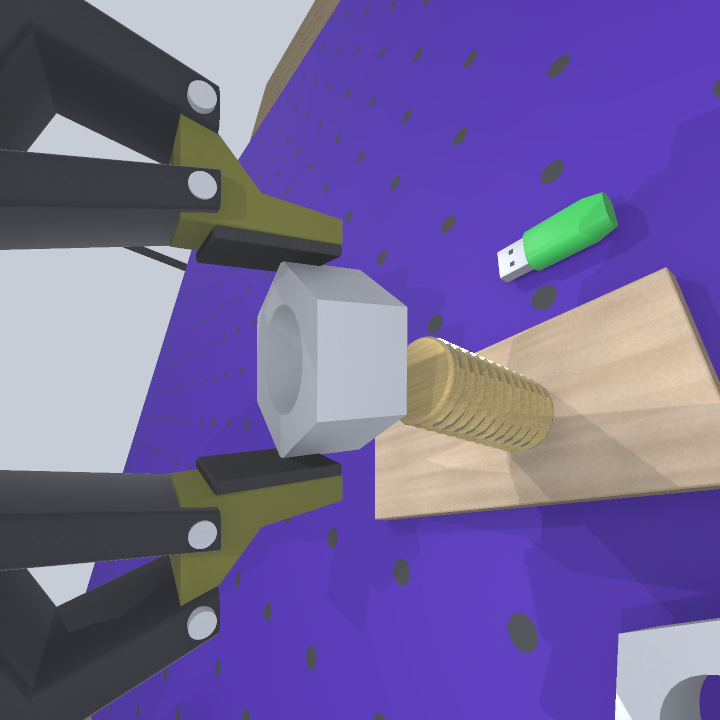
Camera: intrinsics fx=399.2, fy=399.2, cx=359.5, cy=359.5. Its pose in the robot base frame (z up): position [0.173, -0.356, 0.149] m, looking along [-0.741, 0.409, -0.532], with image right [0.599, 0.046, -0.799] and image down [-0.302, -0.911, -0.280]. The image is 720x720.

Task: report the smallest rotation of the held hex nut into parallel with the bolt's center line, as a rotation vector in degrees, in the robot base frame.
[-14, 8, 0]
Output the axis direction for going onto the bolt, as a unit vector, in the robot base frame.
[0.00, 0.00, -1.00]
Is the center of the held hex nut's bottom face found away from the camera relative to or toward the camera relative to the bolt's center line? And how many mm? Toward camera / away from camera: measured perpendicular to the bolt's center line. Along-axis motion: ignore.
away, 6 mm
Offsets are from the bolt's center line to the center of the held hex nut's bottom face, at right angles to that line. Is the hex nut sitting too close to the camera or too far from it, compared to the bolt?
Too far
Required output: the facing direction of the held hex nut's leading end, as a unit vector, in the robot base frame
[0.14, 0.25, -0.96]
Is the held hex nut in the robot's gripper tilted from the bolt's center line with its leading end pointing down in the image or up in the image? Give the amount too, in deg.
up, 17°
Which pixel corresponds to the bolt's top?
[416, 378]
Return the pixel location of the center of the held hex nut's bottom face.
[360, 359]
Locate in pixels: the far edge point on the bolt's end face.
[391, 370]
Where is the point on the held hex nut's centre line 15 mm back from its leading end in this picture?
[304, 359]
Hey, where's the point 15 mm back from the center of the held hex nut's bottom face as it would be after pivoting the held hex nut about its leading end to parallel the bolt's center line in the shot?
[308, 341]
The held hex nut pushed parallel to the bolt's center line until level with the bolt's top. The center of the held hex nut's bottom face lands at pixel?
[402, 374]
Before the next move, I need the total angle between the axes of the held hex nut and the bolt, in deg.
17°
